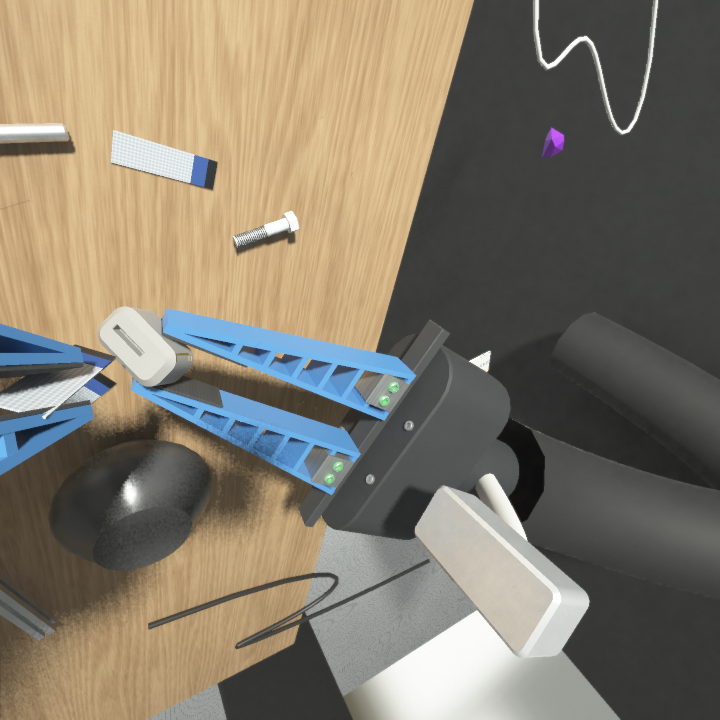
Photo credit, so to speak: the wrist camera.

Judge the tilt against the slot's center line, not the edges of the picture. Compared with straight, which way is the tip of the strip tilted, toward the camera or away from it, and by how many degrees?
Away from the camera, 11.5°
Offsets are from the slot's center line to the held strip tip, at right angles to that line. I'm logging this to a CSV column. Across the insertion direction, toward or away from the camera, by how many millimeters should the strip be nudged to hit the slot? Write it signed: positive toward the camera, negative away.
3.6
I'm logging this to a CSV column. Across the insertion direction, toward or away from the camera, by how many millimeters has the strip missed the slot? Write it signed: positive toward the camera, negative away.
-3.6
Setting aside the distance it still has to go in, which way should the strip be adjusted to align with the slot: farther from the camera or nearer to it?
Nearer
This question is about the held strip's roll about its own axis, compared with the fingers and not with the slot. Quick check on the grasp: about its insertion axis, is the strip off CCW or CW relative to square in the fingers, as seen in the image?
CW
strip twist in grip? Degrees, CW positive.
+30.5°
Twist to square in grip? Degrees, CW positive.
-30.5°
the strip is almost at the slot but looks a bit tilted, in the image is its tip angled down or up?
its tip is angled up.
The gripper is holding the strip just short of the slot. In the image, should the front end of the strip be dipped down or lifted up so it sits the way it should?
down
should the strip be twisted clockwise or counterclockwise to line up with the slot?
clockwise
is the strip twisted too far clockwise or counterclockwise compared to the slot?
counterclockwise
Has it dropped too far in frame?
Yes
